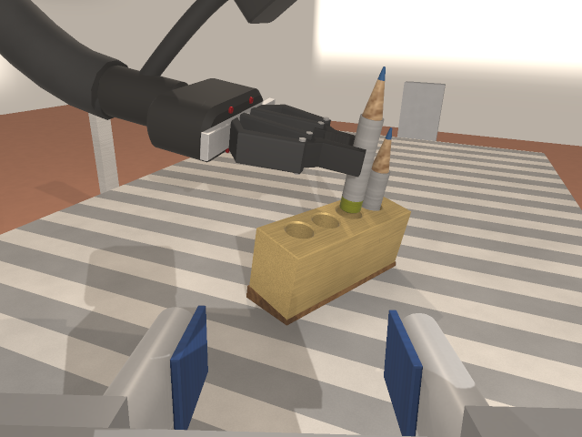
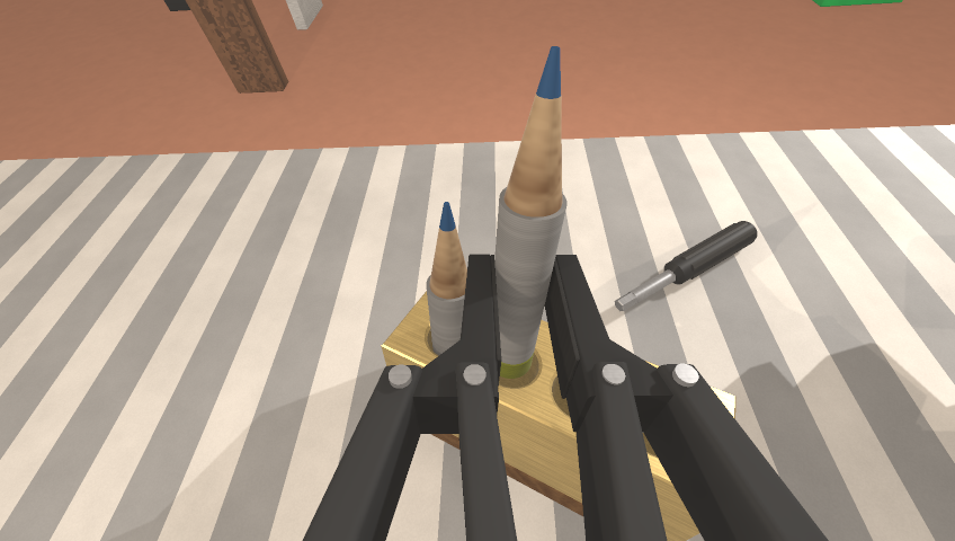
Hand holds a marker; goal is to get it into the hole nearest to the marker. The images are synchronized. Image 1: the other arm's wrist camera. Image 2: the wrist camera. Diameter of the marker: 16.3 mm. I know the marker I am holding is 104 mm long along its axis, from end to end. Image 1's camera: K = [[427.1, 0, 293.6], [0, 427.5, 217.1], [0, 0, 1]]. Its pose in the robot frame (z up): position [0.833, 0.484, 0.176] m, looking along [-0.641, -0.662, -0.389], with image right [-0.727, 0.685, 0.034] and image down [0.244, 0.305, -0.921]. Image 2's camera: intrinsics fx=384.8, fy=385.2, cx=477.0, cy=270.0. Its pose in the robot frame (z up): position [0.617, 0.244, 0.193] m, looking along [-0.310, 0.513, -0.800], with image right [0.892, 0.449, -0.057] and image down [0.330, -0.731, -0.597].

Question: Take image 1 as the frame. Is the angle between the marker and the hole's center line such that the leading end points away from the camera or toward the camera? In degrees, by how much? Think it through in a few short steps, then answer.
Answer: If it were straight, the marker would be seen about 63° from end-on
It's seen about 63° from end-on
Its rear end leans 63 - 63 = 0°
Answer: 0 degrees
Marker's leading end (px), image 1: (349, 208)
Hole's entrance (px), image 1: (349, 211)
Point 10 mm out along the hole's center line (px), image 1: (352, 199)
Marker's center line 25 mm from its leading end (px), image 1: (357, 178)
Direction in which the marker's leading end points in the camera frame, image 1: [-0.15, 0.86, 0.50]
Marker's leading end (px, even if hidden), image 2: (509, 360)
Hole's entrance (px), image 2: (512, 361)
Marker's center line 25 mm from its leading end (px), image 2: (515, 318)
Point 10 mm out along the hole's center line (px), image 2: (515, 346)
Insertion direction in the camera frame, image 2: [-0.02, 0.71, 0.70]
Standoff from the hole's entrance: 1.6 mm
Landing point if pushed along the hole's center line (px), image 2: (508, 362)
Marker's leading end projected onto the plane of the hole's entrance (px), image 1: (349, 210)
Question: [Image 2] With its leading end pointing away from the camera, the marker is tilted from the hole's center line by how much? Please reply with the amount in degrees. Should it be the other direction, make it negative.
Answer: 0
